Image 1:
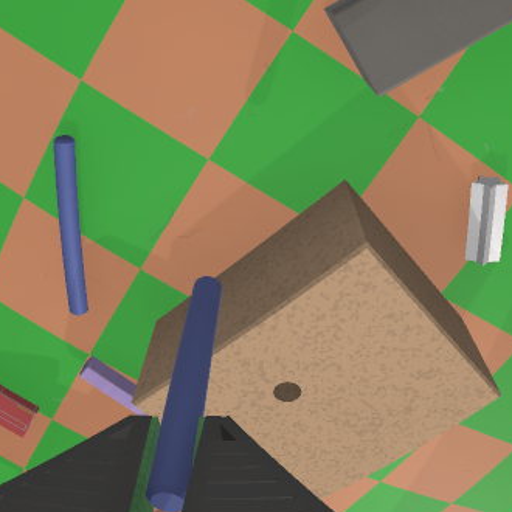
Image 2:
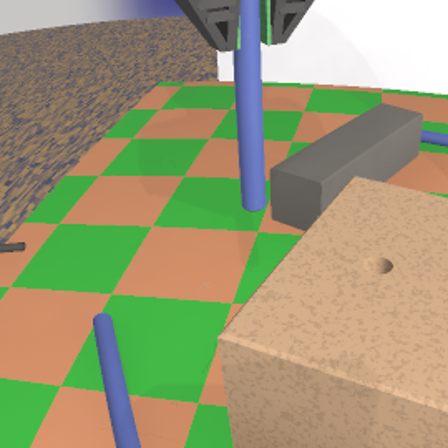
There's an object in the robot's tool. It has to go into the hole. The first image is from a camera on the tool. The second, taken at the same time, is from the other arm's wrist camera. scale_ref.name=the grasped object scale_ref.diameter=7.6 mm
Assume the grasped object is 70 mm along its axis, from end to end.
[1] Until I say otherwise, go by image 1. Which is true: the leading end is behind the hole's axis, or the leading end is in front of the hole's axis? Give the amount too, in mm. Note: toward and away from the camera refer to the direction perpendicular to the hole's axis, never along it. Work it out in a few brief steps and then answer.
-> Image 1: leading end at x=208, y=286, hole at x=287, y=392
Image 2: leading end at x=254, y=207, hole at x=377, y=265
Let g be the gap along the axis, d the offset away from image 1's camera, and s the offset to the right in image 1
s ≈ -23.8 mm
In image 1 it looks -28.0 mm out along the axis: 0.68 g + 0.73 d + 0.08 s = -28.0
In image 2 it looks 14.4 mm out along the axis: 0.81 g - 0.5 d + 0.29 s = 14.4
Solving: g = 2.7 mm, d = -38.3 mm
Answer: in front, 38.3 mm
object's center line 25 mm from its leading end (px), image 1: x=197, y=343
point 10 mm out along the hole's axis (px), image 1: x=288, y=414
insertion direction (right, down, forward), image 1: [-0.05, -0.30, 0.95]
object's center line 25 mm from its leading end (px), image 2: x=250, y=133
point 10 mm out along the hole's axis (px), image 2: x=380, y=234
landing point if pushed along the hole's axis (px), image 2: x=254, y=214
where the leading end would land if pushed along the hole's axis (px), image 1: x=209, y=281
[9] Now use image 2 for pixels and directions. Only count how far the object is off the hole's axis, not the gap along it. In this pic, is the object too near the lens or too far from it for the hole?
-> Too far
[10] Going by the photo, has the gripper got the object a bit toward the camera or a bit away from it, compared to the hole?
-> A bit away from the camera, 26.4 mm.
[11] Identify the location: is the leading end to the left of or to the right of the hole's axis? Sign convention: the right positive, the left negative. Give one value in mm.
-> -36.4
